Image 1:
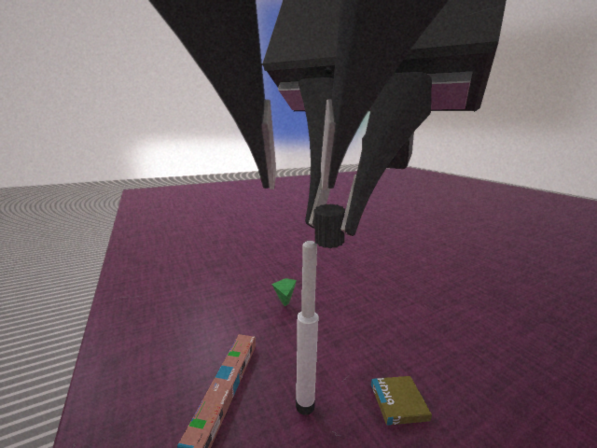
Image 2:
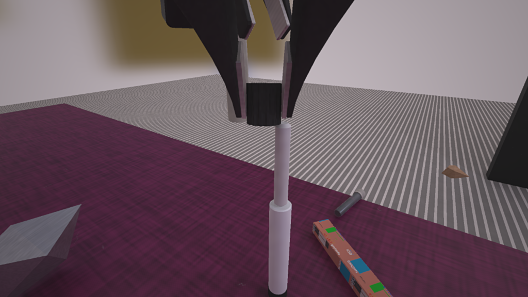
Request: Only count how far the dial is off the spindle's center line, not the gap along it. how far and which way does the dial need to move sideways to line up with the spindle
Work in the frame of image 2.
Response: 9.5 mm right
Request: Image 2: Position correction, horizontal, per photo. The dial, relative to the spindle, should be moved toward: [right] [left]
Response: Right
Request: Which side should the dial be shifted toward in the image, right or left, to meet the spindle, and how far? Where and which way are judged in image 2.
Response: Right, 9.5 mm
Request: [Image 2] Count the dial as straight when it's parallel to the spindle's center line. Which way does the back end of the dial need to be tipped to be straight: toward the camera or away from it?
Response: The back end needs to be tipped toward the camera.
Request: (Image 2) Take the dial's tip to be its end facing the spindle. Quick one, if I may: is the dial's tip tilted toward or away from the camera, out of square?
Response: Toward
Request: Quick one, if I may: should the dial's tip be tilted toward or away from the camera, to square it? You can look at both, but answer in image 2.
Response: Away
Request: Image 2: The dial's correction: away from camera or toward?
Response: Away from the camera.
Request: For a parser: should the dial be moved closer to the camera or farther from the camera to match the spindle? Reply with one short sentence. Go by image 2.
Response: It should be moved farther from the camera.
